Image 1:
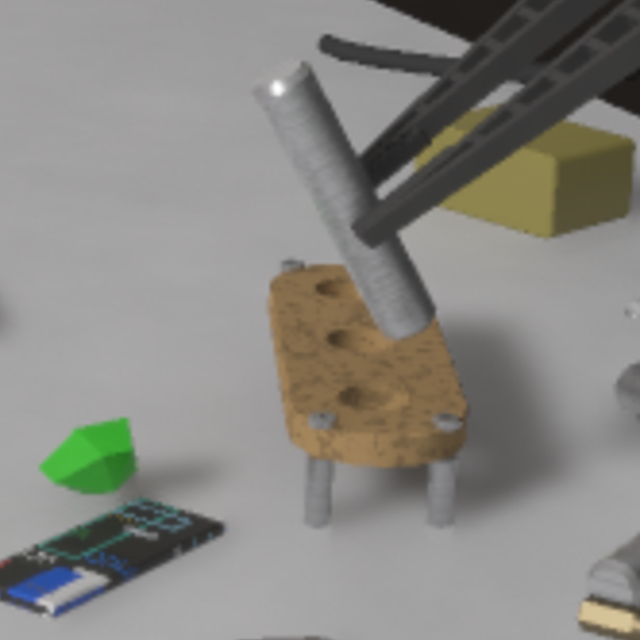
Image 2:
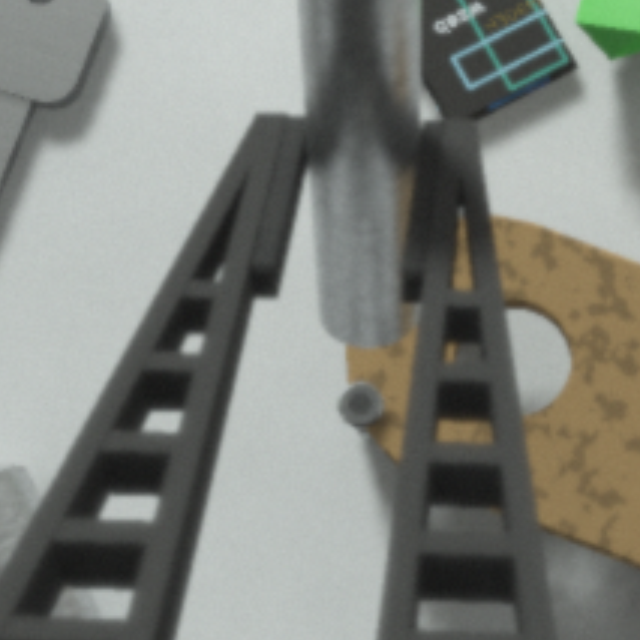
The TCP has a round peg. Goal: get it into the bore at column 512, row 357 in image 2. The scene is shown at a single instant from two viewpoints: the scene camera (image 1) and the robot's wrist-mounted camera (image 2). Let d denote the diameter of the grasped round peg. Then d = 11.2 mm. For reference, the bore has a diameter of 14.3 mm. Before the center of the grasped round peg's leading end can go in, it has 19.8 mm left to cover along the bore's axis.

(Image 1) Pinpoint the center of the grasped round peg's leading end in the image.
(411, 325)
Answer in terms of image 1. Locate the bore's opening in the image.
(375, 397)
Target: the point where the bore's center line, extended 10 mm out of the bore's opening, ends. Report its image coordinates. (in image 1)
(378, 348)
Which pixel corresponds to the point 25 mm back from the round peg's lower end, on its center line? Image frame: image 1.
(354, 218)
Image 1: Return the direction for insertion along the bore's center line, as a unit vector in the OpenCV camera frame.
[-0.10, 0.96, 0.26]
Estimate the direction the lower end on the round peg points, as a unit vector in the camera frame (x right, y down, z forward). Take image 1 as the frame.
[0.35, 0.81, 0.47]
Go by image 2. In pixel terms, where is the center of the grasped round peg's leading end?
(369, 316)
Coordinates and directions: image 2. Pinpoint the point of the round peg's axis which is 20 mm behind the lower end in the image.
(365, 188)
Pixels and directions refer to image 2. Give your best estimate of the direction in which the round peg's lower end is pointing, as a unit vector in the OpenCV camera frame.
[-0.06, 0.69, 0.72]
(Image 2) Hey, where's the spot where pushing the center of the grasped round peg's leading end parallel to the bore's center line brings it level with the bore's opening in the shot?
(386, 346)
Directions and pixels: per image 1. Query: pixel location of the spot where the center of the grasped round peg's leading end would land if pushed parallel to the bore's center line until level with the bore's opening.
(405, 425)
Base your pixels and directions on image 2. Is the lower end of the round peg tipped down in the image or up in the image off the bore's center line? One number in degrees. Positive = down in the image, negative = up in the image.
+30
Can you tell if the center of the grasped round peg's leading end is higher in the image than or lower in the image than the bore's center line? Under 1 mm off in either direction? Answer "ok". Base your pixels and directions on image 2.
higher
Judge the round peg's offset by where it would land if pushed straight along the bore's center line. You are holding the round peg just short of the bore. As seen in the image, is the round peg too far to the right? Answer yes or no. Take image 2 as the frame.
No
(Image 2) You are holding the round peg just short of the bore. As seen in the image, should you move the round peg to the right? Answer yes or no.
Yes
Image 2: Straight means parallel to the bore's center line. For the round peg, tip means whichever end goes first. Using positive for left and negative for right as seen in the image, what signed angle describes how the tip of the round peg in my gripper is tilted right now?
3°
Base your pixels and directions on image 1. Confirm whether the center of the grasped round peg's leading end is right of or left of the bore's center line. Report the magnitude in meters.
0.0060 m right
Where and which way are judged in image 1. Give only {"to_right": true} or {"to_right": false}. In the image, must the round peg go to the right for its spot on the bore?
{"to_right": false}
